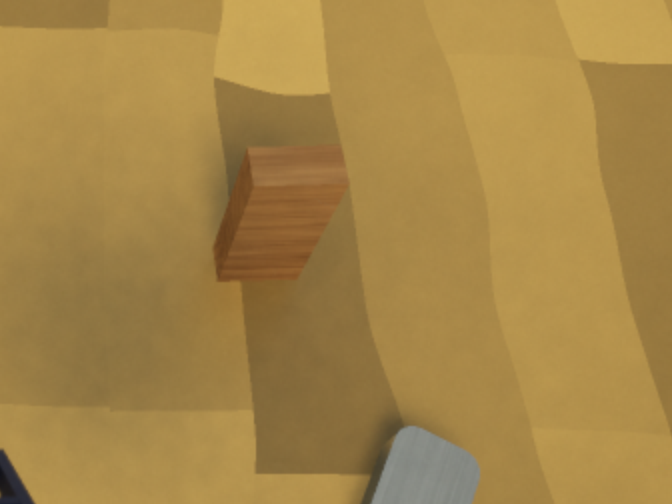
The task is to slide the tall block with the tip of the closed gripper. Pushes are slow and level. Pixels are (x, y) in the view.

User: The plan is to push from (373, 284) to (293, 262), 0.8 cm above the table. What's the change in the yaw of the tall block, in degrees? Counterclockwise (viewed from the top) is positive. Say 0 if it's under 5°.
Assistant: 0
